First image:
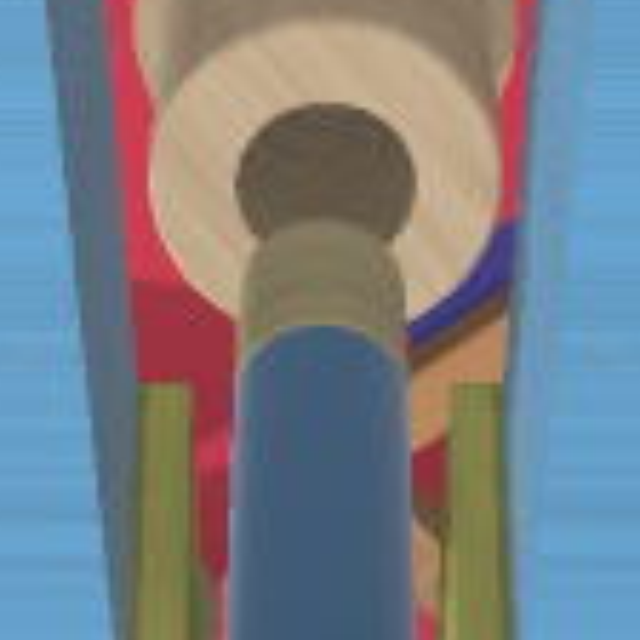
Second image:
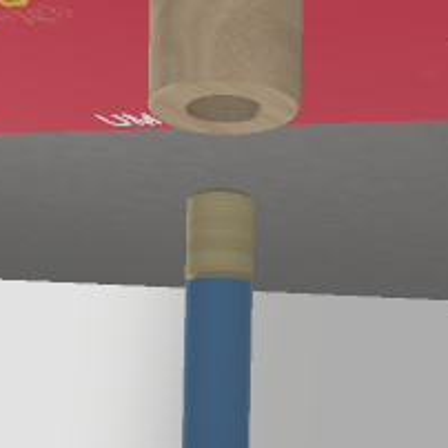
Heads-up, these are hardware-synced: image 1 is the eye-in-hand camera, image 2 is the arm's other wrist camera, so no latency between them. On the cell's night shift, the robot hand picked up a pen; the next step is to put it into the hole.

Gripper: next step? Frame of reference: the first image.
It's lined up and straight, so slide it straight in.
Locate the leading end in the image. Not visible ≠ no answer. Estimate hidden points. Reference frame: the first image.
(322, 286)
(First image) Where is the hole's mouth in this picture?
(326, 186)
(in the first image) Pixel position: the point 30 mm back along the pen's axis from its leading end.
(321, 565)
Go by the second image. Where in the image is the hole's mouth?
(224, 109)
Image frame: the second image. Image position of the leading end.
(221, 195)
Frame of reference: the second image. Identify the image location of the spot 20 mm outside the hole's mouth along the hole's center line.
(221, 242)
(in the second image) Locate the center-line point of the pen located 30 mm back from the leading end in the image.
(216, 395)
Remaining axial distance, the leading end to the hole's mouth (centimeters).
1.30 cm
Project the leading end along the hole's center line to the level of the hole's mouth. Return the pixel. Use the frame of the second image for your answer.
(222, 109)
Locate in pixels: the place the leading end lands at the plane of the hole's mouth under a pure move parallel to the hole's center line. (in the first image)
(322, 185)
